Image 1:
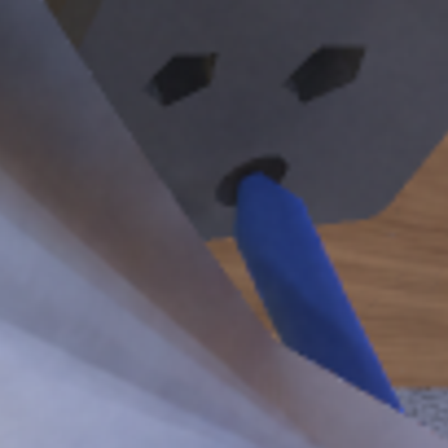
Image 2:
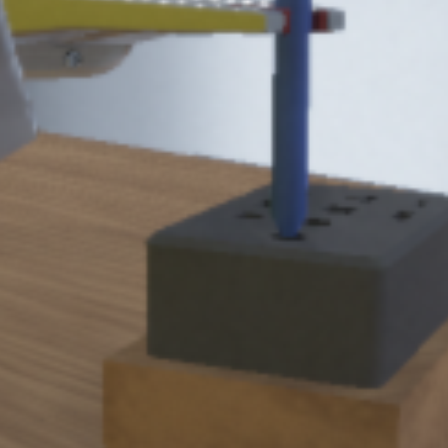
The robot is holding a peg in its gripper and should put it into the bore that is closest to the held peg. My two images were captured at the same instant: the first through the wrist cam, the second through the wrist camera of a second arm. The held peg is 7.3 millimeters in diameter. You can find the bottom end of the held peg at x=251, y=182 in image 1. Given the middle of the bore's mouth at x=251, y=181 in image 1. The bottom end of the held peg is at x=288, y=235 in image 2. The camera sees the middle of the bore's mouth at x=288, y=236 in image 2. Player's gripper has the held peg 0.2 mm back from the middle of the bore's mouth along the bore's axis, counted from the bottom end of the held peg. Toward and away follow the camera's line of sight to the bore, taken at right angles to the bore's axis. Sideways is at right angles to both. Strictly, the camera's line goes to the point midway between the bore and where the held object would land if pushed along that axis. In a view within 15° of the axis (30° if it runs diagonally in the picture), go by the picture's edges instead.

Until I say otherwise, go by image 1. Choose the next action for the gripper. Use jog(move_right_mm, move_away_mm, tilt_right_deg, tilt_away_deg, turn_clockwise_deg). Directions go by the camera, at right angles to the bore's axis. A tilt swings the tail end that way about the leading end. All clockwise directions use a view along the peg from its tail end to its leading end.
jog(0.0, 0.1, 0, 0, 0)
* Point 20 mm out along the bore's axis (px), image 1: x=334, y=361
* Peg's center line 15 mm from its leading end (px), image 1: x=312, y=315
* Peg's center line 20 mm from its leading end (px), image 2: x=290, y=135
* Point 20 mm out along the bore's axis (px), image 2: x=290, y=136
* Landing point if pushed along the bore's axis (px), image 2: x=288, y=236
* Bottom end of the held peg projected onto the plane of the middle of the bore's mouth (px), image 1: x=250, y=181
